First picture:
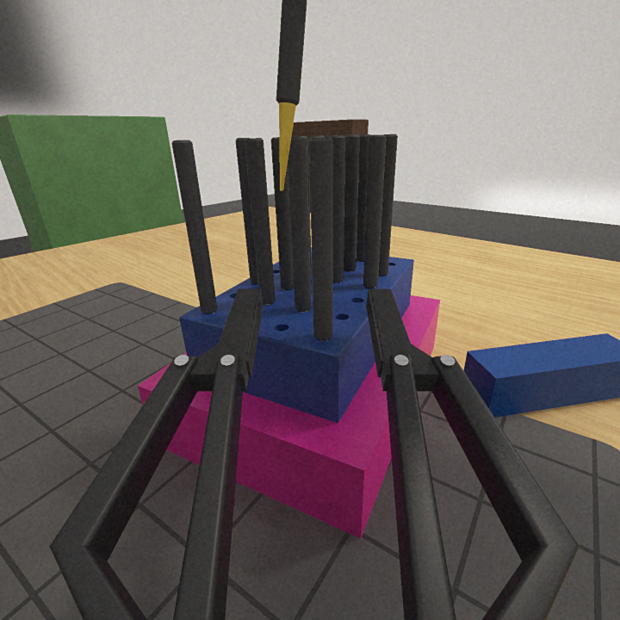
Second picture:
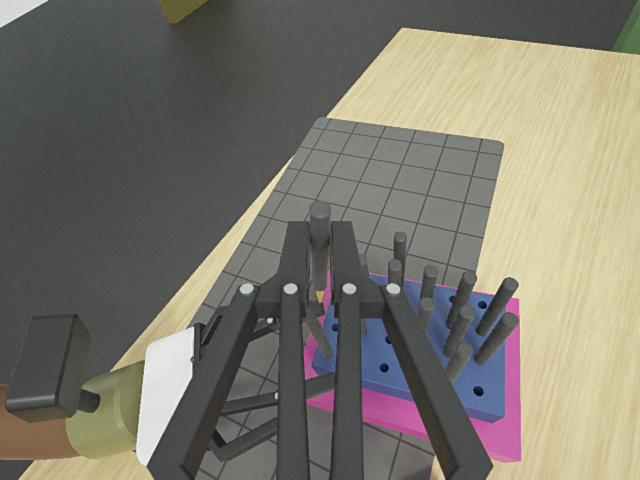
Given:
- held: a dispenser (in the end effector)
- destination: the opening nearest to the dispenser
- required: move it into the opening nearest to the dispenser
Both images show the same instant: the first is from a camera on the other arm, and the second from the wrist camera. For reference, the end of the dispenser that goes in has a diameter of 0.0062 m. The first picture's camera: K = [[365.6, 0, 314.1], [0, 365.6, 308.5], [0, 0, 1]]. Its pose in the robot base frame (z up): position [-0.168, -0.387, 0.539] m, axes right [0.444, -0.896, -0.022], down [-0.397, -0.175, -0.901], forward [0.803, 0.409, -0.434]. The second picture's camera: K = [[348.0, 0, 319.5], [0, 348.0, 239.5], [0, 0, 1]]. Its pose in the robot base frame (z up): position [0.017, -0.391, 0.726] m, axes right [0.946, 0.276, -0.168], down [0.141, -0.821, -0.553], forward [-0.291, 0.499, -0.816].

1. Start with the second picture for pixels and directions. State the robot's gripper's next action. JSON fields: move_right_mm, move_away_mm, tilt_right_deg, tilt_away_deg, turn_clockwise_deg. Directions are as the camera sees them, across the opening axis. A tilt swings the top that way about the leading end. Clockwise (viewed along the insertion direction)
{"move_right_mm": 3.7, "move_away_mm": 3.5, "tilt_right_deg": -7, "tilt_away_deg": 8, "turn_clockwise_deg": 0}
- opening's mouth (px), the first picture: (281, 327)
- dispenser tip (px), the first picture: (281, 190)
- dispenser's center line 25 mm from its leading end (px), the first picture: (286, 118)
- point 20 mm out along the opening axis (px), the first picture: (278, 287)
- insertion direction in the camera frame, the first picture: [0.02, 0.90, 0.43]
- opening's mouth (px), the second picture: (335, 327)
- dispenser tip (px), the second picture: (320, 301)
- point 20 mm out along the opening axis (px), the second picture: (332, 318)
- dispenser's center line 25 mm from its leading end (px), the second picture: (320, 288)
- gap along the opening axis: 61.2 mm
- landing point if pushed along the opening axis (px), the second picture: (332, 333)
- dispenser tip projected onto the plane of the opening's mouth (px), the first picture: (289, 330)
